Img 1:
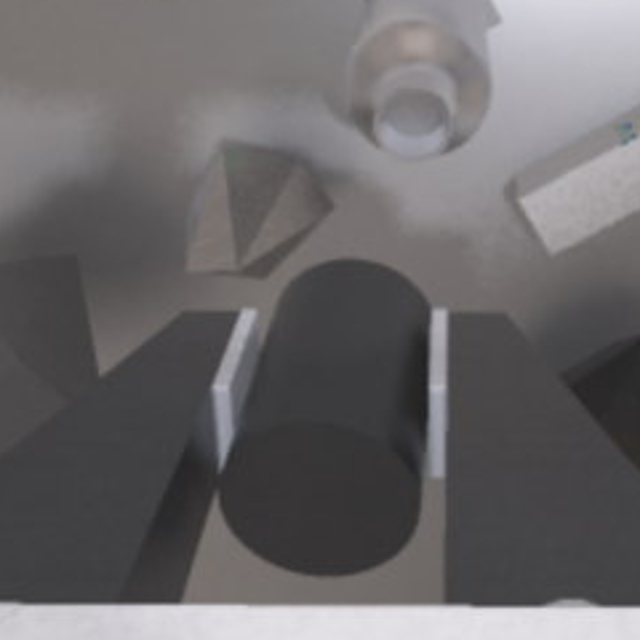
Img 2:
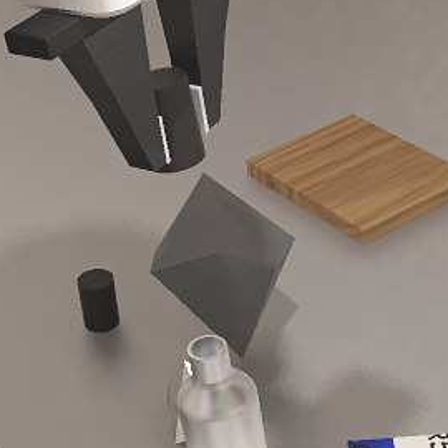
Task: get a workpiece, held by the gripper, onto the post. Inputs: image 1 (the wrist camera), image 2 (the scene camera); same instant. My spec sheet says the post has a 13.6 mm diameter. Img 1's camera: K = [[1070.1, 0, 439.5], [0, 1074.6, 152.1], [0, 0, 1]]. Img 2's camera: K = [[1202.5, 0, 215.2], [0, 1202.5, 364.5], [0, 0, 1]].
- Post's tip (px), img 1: (413, 125)
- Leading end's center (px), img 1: (354, 327)
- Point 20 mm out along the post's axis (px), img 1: (408, 167)
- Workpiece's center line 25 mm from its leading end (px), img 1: (320, 495)
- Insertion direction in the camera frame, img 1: [0.01, -0.34, 0.94]
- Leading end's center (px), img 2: (177, 160)
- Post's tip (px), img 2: (206, 347)
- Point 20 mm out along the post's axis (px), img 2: (196, 298)
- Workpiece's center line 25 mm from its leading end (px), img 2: (157, 81)
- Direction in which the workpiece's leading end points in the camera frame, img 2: [0.22, 0.82, 0.53]
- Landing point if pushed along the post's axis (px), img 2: (213, 340)
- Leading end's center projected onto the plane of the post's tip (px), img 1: (390, 125)

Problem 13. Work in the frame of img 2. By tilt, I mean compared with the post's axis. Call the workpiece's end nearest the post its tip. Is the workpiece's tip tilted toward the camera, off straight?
Yes.

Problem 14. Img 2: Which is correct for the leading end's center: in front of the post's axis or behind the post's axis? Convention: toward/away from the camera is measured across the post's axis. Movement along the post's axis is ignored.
Behind

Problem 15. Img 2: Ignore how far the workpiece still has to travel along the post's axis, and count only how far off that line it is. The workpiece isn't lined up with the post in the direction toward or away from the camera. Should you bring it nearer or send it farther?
Nearer

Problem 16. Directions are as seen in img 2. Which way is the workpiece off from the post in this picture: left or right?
right

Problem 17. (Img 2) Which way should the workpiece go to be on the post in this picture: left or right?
left
